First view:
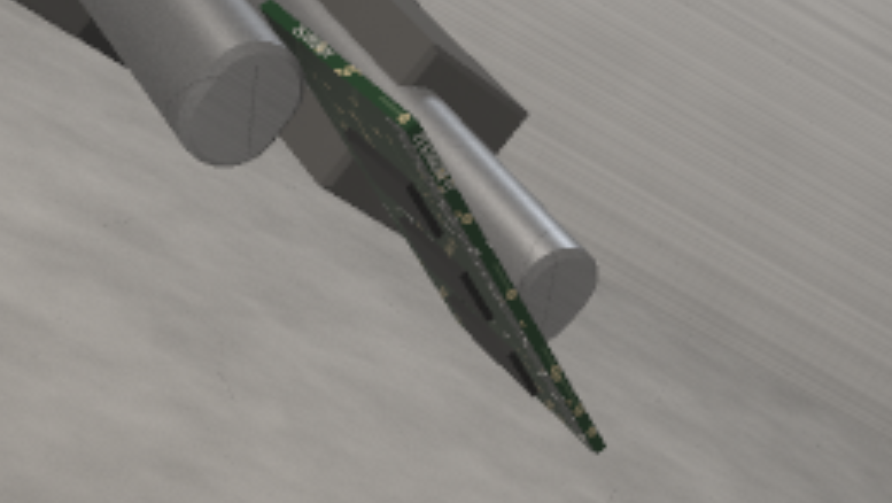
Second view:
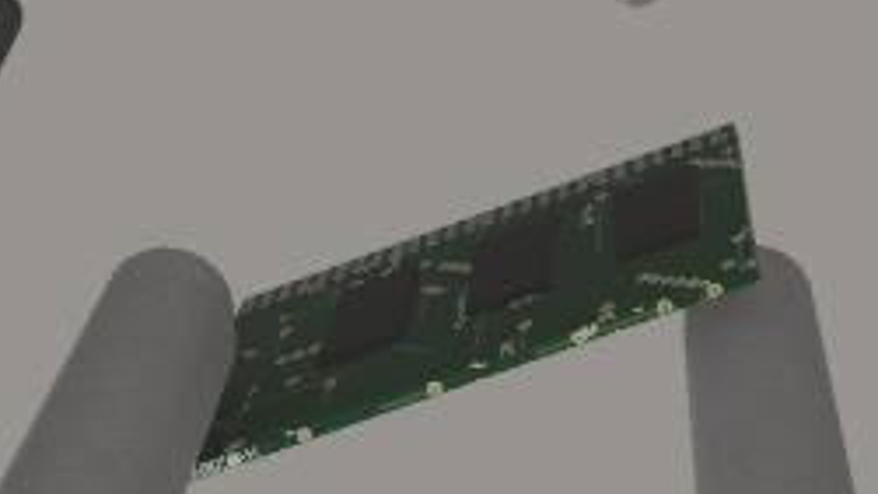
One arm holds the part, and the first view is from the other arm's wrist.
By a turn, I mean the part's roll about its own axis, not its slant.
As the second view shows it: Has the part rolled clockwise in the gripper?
No
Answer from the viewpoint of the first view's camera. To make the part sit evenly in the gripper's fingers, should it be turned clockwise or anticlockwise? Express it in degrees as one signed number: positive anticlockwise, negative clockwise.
21
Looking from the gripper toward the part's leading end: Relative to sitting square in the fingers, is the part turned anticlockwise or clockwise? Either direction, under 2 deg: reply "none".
Anticlockwise
